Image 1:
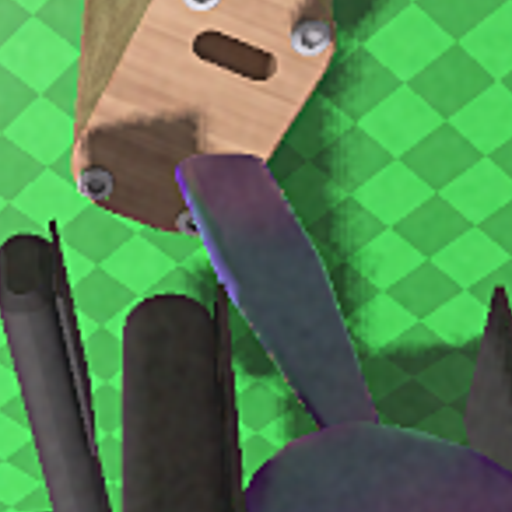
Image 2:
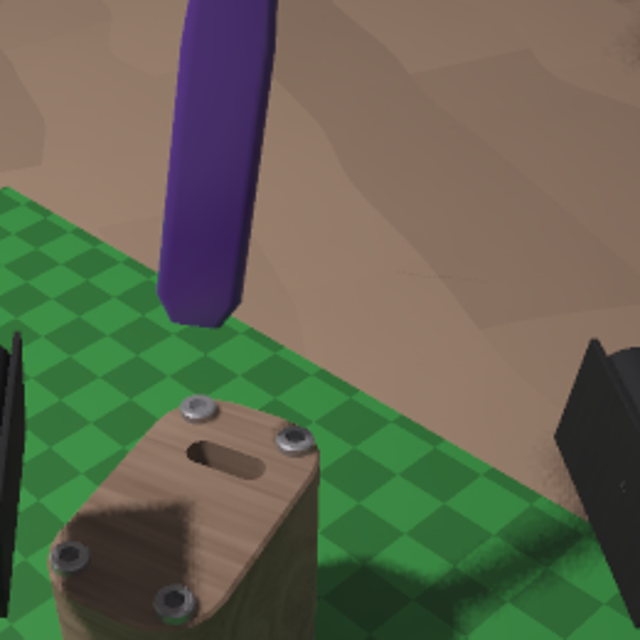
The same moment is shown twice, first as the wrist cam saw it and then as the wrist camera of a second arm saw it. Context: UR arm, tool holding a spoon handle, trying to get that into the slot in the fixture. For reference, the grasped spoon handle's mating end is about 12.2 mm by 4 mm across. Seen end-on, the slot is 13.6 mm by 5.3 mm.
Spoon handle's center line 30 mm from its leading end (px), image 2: (220, 110)
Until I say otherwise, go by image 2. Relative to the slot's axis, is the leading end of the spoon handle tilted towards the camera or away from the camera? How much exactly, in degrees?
Towards, 16°
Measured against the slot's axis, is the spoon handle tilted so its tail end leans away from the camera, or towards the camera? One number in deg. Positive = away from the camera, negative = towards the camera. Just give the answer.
16
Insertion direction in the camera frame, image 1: [0.05, -0.70, 0.71]
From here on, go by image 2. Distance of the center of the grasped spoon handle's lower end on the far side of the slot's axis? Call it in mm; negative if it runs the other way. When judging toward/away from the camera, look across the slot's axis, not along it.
0.6
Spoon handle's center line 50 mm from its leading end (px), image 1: (292, 313)
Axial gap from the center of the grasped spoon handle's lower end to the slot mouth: 26.6 mm
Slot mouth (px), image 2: (225, 459)
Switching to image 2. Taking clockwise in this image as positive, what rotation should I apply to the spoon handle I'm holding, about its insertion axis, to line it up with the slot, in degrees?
+24°
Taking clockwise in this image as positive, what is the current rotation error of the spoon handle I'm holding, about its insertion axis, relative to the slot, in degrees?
-24°
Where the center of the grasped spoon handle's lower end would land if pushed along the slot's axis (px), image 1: (212, 54)
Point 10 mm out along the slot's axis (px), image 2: (223, 412)
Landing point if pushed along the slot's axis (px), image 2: (204, 458)
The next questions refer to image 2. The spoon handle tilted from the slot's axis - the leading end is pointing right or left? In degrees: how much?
Left, 9°
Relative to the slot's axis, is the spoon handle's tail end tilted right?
Yes
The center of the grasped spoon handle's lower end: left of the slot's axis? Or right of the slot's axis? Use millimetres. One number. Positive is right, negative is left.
-3.3
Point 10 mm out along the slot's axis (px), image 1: (237, 93)
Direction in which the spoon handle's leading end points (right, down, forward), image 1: [-0.08, -0.46, 0.88]
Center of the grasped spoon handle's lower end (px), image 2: (195, 323)
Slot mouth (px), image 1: (235, 55)
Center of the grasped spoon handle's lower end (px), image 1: (216, 161)
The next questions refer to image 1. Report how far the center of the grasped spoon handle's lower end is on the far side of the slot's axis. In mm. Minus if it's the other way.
-0.5
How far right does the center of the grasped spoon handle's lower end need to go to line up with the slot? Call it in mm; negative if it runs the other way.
3.3
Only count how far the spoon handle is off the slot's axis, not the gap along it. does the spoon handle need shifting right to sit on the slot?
yes
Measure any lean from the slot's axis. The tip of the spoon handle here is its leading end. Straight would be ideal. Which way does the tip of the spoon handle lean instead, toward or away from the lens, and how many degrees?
Away from the lens, 17°
